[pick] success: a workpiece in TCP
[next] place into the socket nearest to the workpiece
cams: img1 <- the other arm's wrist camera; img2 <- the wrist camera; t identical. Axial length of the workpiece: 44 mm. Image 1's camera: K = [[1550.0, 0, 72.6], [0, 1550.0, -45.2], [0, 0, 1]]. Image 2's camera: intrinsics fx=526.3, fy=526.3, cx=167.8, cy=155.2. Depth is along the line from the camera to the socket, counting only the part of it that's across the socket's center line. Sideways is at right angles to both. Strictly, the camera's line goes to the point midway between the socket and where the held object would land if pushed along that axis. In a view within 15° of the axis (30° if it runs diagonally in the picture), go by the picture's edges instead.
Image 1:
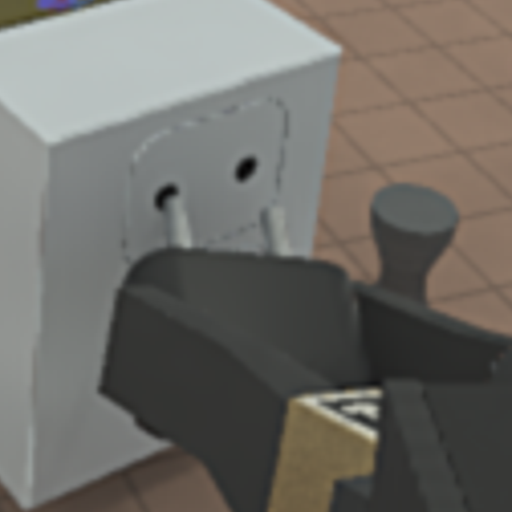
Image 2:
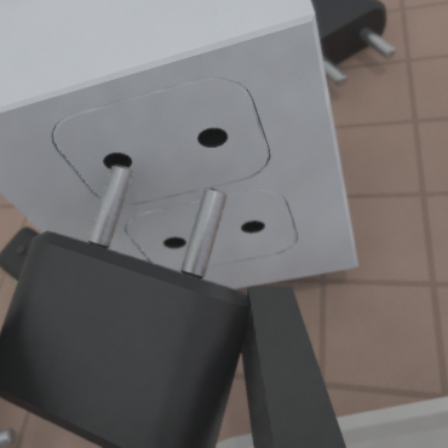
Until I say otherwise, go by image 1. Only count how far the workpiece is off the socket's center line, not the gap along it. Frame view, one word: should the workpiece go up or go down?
up
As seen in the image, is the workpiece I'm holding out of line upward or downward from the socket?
downward
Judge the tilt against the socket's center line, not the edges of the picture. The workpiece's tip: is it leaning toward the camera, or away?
away
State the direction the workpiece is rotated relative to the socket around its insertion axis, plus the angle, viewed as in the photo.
clockwise, 5°
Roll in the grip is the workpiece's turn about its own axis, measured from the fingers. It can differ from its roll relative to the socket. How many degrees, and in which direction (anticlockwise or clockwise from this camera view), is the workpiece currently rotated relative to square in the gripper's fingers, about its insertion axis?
19°, anticlockwise
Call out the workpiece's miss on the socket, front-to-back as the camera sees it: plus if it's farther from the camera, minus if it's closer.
+1.5 mm
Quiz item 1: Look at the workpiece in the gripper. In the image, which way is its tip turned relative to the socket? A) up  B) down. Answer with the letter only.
A
